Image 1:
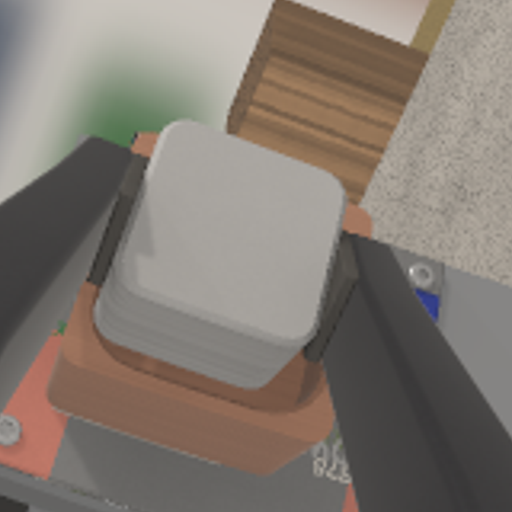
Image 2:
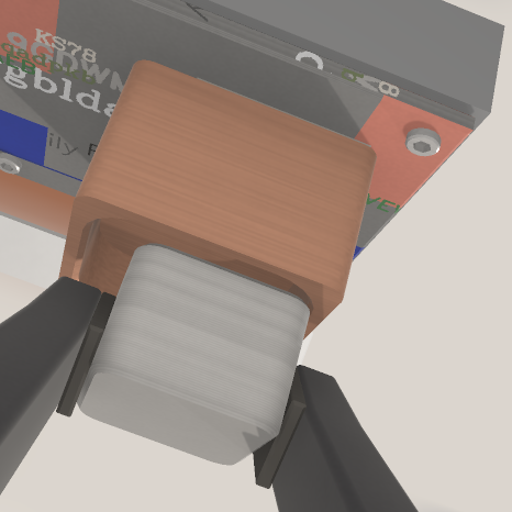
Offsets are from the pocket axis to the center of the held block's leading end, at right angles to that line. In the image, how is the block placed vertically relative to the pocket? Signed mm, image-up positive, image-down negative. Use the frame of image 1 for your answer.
-1.3 mm
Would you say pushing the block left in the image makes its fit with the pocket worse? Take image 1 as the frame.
Yes
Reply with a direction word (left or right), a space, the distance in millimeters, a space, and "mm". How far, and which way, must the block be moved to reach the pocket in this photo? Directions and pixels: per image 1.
right 4.3 mm
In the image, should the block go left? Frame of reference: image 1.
No
